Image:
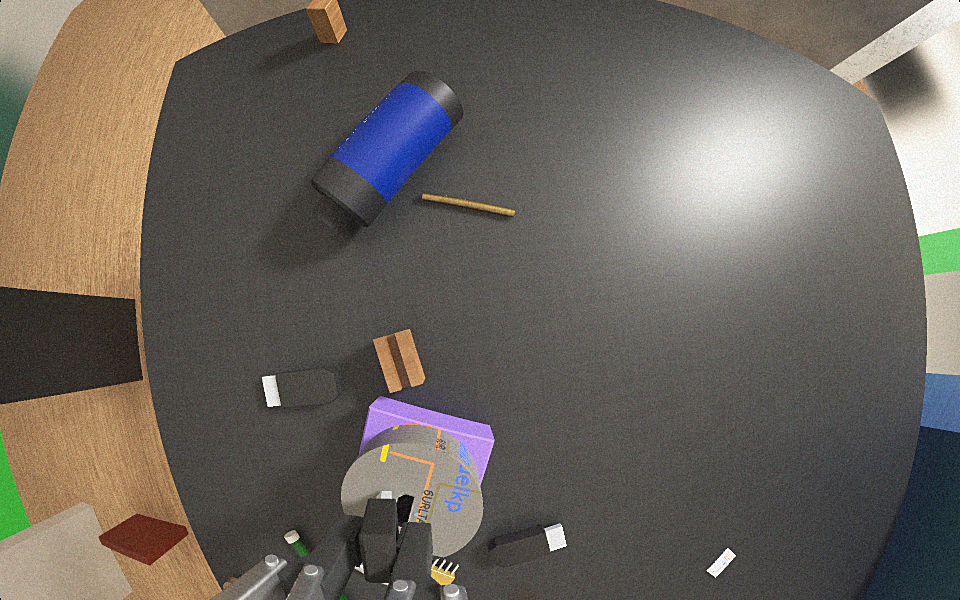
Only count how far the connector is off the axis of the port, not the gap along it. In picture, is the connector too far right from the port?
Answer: No
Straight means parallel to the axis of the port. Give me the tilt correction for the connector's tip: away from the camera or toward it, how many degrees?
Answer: Toward the camera, 8°
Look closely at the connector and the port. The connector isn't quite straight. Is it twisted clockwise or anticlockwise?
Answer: anticlockwise
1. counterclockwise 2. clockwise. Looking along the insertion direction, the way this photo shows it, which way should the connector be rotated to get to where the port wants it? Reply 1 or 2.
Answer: 2
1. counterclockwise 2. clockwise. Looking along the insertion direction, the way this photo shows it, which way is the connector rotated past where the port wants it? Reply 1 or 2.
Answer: 1
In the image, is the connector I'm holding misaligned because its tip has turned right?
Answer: No
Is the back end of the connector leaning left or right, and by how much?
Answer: Right, 5°
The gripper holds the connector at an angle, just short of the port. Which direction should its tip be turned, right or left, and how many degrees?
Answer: Right, 5 degrees
